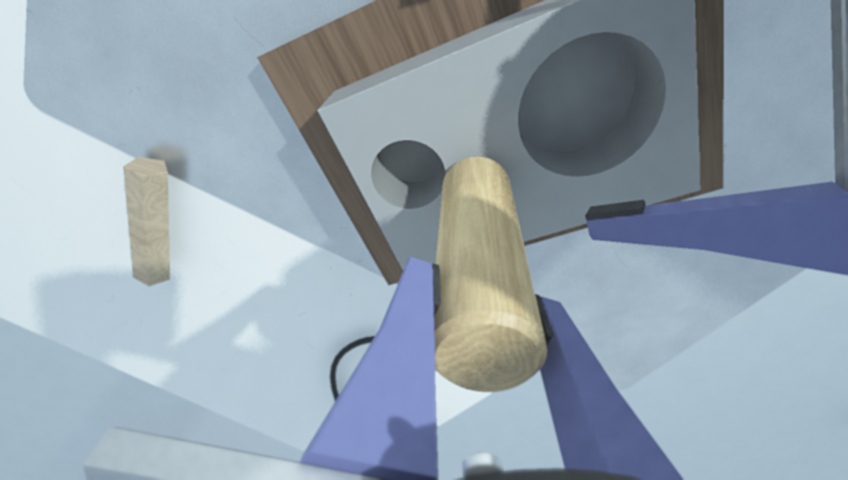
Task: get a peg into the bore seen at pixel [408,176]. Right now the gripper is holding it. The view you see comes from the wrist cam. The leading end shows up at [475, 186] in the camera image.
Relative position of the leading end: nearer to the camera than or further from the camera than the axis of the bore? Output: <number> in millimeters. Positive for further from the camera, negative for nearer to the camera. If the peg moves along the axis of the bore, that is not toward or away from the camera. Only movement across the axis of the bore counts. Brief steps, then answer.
Leading end at [475, 186], bore at [408, 176]
Gap along the axis ≈ 0.7 mm
Pushed straight in, it lands at [475, 185]
Its miss has a component of 10.0 px further from the camera
Scale that way ≈ 2.12 px/mm
Offset = 10.0 / 2.12 = 4.7 mm
So: 4.7
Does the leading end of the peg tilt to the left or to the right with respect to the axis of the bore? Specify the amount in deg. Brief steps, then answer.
Leading end at [475, 186]
50 mm back along its center line: [480, 254]
If it were straight, that would be at [486, 253]
The difference has a component of 6.5 px to the left
At about 3.06 px/mm, that's 6.5 / 3.06 = 2.1 mm
Its rear end leans asin(2.1 / 50) = 2° that way, so its leading end points to the right
So: 2° right
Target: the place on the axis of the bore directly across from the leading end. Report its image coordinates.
[408, 176]
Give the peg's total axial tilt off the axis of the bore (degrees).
2
